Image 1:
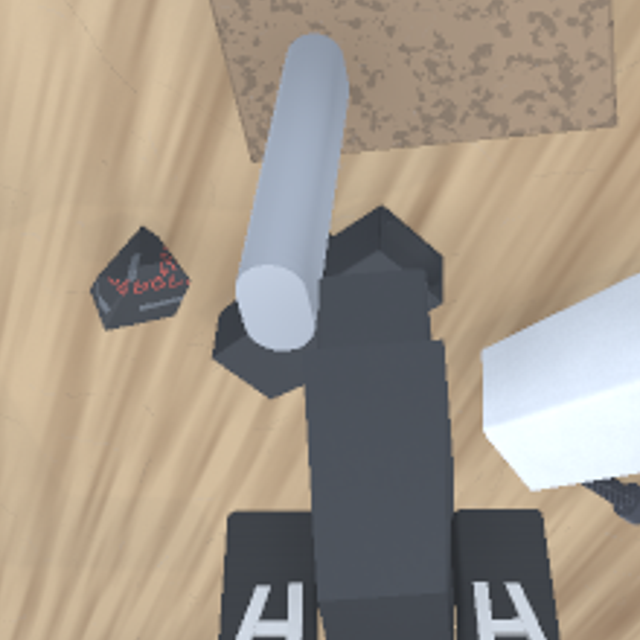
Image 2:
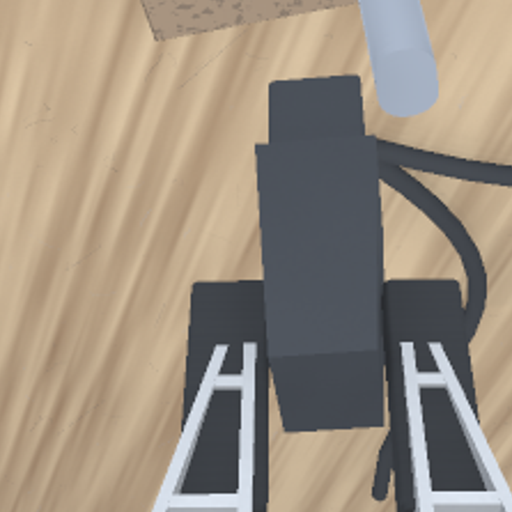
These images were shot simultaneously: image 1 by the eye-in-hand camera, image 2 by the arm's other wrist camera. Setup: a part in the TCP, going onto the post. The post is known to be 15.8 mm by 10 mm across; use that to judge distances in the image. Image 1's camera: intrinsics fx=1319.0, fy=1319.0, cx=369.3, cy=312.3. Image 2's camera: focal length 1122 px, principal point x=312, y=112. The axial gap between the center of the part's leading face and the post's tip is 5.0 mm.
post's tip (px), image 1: x=275, y=309
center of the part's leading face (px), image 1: x=378, y=325
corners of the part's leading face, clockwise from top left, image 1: x=317, y=275, x=425, y=266, x=434, y=371, x=334, y=379
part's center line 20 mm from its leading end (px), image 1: x=382, y=438
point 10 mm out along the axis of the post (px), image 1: x=266, y=357
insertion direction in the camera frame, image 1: [0.06, -0.65, 0.75]
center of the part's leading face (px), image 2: x=319, y=122
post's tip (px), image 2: x=406, y=83
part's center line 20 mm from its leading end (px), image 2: x=323, y=218
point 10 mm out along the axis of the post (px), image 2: x=417, y=129
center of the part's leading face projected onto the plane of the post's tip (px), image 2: x=316, y=99
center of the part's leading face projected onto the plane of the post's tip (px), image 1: x=380, y=301
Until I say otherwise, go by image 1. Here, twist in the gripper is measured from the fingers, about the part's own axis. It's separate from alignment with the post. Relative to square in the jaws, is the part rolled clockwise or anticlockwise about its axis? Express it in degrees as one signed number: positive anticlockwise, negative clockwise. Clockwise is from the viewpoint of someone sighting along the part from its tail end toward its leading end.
6
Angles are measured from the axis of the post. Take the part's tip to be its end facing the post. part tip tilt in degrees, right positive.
-5
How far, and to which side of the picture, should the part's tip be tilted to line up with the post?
5° to the right
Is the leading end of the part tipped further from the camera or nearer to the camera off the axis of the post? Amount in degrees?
2° nearer
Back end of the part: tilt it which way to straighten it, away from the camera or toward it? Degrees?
Toward the camera, 2°
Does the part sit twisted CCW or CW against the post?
It sits twisted 4° CW.
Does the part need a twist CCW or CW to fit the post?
It needs a 4° twist CCW.
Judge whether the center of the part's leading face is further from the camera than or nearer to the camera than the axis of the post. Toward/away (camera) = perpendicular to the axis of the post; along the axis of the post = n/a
nearer
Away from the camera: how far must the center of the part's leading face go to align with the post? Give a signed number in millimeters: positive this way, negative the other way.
4
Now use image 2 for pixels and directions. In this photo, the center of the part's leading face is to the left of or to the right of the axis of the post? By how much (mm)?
15 mm left
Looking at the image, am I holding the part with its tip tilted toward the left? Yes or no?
No
